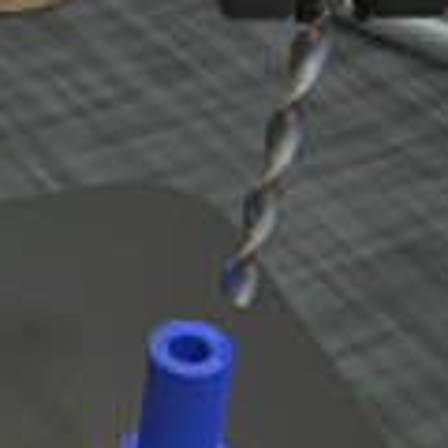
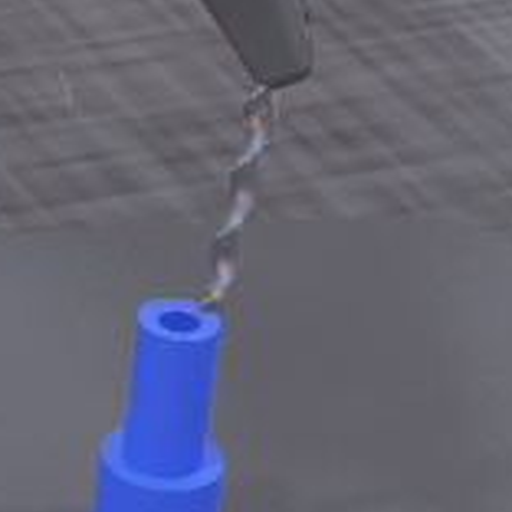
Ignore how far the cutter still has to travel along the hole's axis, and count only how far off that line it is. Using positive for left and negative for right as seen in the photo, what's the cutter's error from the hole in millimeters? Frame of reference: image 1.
-3.4 mm
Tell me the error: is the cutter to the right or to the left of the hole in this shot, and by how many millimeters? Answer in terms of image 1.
To the right, 3.4 millimeters
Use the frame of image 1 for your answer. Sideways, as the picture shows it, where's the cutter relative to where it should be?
Too far right
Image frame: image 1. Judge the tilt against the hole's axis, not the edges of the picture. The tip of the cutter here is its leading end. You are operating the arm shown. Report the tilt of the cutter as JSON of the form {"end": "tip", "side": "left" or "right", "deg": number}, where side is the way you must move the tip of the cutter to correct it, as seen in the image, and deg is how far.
{"end": "tip", "side": "right", "deg": 7}
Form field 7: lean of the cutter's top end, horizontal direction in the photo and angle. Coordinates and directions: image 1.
Right, 7°
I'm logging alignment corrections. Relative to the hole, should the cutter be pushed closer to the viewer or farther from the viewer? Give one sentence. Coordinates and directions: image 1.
It should be pushed closer to the viewer.
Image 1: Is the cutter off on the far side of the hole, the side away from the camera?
Yes
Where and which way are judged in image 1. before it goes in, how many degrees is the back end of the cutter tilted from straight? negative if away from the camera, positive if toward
-6°
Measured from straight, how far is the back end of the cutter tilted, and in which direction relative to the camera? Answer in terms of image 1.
6°, away from the camera
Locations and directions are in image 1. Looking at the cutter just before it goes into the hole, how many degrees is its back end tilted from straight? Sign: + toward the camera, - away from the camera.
-6°
